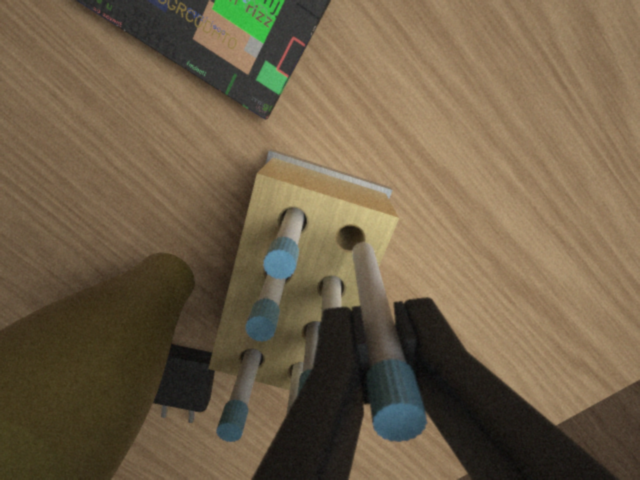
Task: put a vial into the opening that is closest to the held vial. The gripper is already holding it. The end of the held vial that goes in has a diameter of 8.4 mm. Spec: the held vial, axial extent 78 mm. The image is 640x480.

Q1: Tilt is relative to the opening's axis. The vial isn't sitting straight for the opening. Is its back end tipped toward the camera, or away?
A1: Away

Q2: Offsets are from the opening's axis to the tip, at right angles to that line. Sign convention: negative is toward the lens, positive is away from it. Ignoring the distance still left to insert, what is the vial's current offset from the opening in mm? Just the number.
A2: -1.2

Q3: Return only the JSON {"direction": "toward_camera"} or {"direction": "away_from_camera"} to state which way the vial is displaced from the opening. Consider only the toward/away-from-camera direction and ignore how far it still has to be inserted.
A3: {"direction": "toward_camera"}

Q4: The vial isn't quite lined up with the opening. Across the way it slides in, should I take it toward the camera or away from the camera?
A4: away

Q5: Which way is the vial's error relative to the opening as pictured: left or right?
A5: Right

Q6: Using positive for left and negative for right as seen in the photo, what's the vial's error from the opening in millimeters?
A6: -4.4 mm

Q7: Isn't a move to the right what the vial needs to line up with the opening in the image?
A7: No
